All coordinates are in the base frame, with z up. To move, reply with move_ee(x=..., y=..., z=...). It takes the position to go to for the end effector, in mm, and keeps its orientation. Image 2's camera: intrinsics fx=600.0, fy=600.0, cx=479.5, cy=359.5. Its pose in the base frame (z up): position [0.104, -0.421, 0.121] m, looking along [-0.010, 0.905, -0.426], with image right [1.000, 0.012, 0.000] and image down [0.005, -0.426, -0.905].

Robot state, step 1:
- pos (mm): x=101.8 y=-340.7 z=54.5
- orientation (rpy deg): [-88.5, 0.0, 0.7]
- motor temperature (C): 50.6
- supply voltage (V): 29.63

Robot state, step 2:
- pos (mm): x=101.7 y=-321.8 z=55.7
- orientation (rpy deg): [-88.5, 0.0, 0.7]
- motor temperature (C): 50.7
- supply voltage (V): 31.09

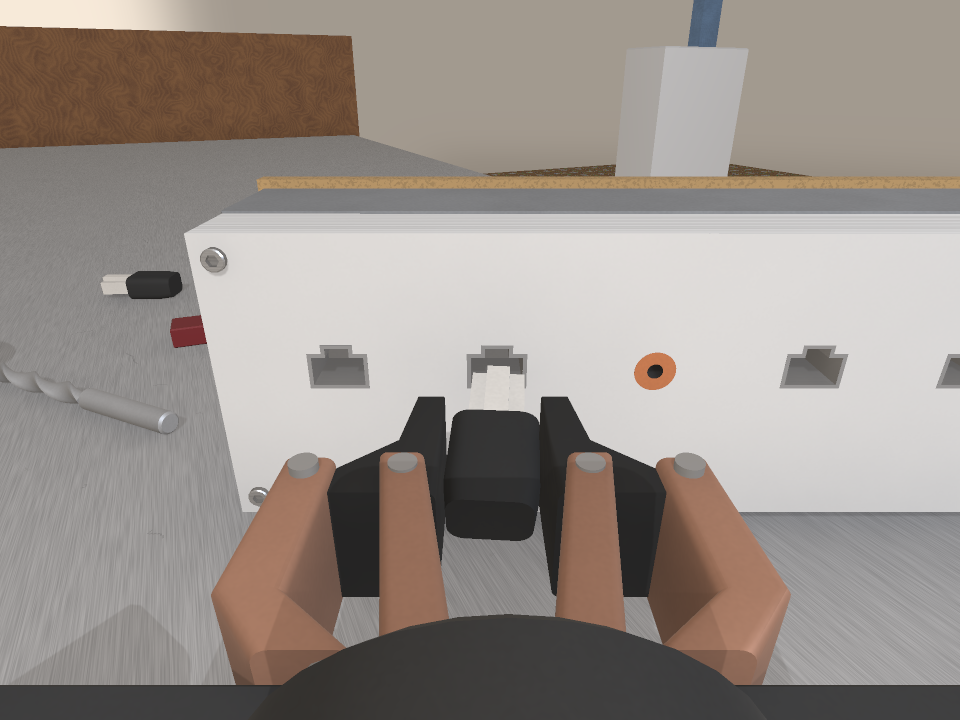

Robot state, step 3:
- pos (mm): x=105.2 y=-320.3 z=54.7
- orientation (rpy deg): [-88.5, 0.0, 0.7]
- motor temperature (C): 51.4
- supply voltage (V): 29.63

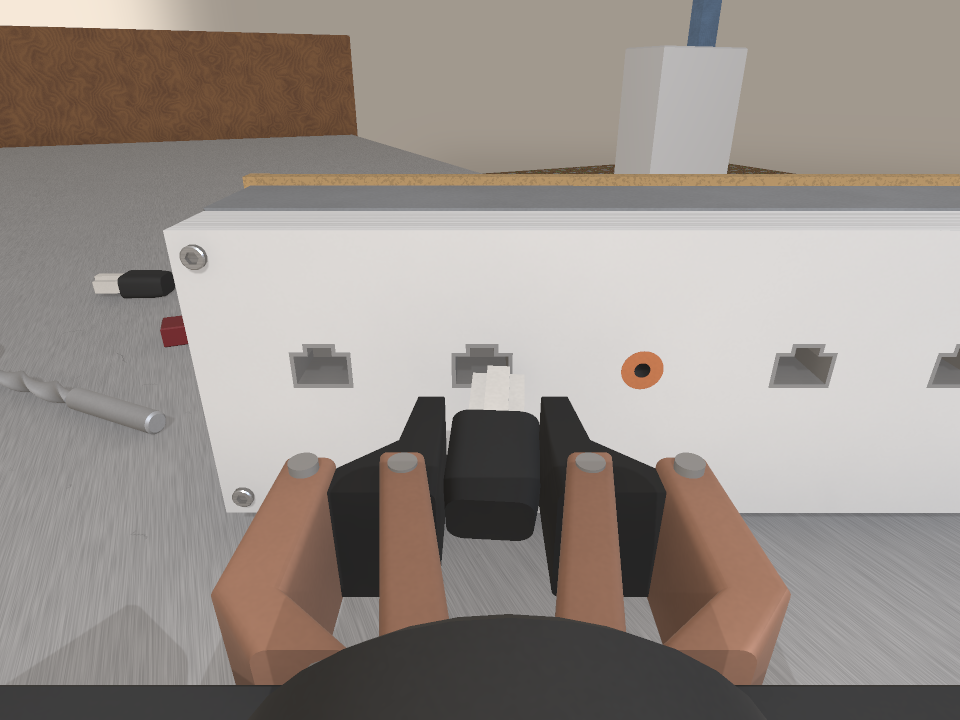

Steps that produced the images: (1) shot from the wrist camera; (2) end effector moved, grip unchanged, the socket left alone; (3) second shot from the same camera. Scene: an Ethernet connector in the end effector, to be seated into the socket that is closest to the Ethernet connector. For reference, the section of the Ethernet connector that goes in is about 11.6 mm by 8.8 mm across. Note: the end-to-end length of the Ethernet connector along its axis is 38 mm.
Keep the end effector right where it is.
move_ee(x=105.2, y=-320.3, z=54.7)
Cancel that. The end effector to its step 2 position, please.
move_ee(x=101.7, y=-321.8, z=55.7)
